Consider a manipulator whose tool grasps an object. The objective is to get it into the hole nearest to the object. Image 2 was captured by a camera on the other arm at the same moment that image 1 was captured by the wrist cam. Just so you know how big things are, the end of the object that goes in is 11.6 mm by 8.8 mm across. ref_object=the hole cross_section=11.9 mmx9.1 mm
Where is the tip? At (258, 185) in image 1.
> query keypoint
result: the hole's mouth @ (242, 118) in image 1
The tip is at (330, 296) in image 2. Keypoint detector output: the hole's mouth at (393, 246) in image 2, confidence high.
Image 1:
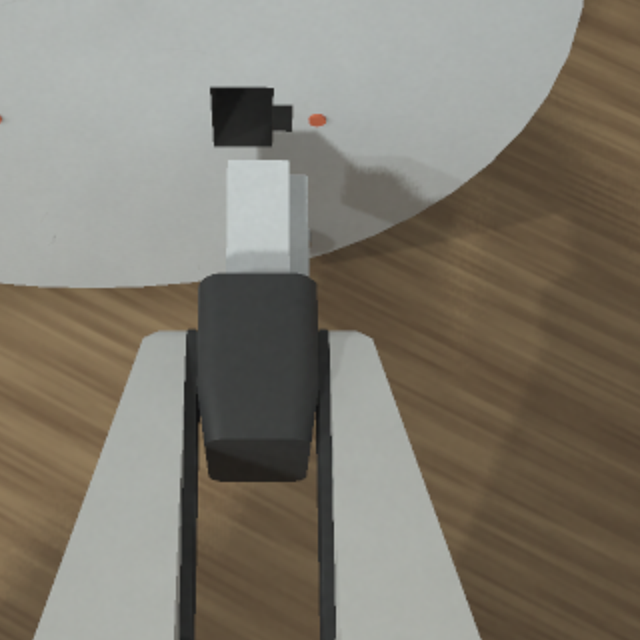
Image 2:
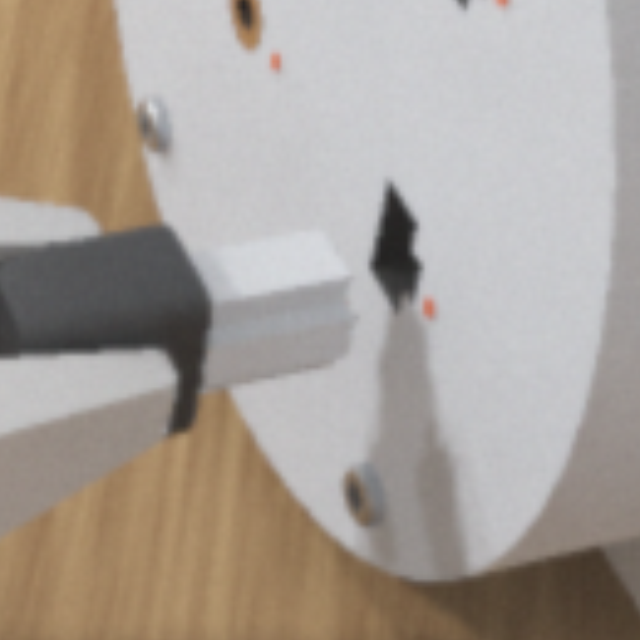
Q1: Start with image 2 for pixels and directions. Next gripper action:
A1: Shift the object 3.5 mm toward the top of the picture and 1.1 mm toward the viewer. Then push it straight in.
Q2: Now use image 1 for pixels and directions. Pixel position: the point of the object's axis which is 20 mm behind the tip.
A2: (257, 349)
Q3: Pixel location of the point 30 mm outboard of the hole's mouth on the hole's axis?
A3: (240, 365)
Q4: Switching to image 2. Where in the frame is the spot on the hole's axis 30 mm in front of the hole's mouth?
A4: (93, 303)
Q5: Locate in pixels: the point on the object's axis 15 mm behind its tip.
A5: (181, 326)
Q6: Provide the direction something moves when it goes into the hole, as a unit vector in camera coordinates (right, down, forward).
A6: [0.91, -0.14, 0.39]
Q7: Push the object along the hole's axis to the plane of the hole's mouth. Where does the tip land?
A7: (395, 283)
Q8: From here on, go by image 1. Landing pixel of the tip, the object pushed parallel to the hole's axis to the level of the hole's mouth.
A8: (258, 133)
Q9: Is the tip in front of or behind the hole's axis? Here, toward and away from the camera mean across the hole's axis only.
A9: Behind
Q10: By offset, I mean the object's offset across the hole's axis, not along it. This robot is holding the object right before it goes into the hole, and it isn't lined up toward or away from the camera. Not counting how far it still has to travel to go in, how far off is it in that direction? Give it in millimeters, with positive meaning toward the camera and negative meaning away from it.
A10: -3.2 mm
